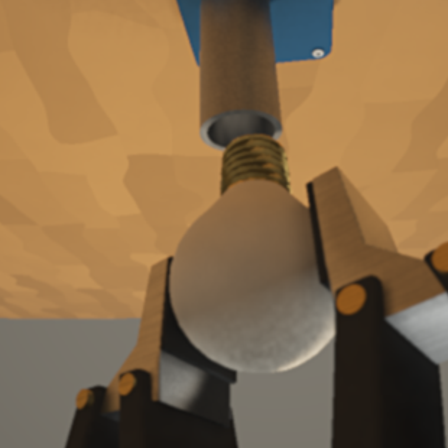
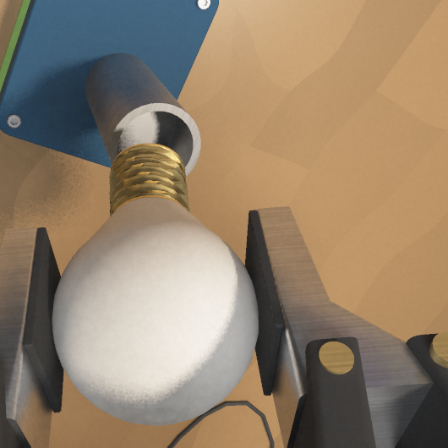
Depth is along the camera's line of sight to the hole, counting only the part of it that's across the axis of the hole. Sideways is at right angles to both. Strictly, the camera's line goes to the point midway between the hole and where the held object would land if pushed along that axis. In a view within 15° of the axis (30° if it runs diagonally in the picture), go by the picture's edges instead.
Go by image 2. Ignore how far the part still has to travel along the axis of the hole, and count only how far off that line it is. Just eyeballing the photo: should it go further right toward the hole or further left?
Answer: It should go further right.

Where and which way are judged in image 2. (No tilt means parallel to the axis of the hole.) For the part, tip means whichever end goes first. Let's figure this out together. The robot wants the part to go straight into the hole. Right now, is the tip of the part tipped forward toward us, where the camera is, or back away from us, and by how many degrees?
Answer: Forward toward us, 13 degrees.

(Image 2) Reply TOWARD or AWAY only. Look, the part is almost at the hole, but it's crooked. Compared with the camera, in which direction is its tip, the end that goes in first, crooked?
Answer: TOWARD

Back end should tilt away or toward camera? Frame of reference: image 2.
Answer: toward

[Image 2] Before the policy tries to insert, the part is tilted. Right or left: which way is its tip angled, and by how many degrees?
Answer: Right, 16 degrees

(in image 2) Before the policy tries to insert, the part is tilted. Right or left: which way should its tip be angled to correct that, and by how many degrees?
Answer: Left, 16 degrees

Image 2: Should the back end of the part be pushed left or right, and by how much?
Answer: Right, 16°
